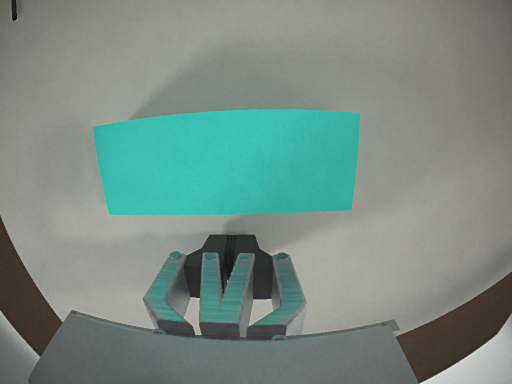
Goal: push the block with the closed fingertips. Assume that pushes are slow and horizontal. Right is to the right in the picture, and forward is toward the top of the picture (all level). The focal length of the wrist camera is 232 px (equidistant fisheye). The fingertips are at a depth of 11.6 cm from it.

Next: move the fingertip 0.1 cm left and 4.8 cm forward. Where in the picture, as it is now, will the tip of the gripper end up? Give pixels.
(226, 157)

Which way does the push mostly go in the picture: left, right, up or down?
up

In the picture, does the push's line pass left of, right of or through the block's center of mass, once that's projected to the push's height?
Through it

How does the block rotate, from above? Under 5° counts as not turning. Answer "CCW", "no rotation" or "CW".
no rotation
